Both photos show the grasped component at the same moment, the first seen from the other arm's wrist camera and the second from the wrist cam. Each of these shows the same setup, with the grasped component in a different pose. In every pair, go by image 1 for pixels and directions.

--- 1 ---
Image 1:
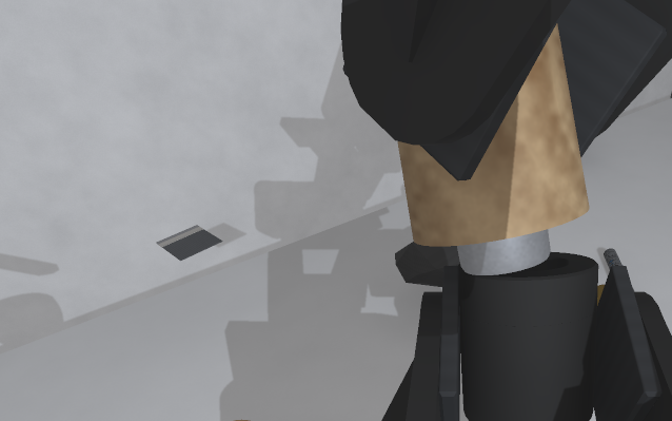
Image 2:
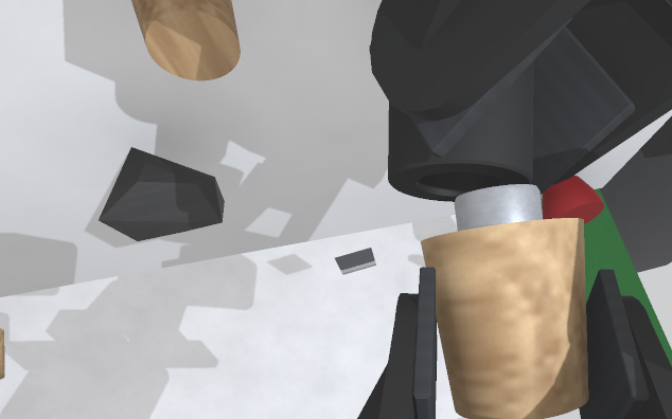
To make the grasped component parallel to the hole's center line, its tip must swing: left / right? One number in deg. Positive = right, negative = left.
-7.9
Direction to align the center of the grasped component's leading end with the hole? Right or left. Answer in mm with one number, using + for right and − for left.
+3.2
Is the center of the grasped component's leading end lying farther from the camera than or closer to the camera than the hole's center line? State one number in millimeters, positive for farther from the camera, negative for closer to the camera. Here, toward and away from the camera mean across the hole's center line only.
-5.1

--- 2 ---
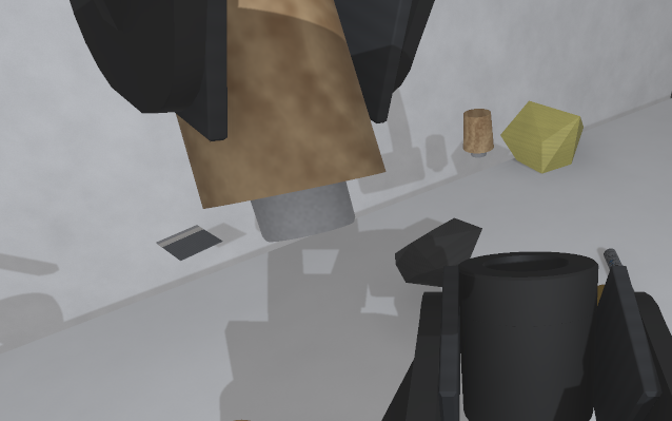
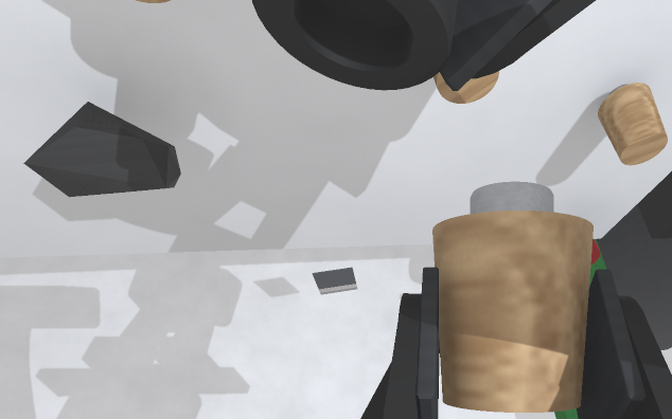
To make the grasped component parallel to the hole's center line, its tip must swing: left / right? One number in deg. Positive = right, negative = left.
-8.2
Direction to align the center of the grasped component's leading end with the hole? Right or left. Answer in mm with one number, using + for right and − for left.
+34.3
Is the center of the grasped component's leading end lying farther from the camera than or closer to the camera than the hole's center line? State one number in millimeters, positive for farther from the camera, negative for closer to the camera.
-0.6
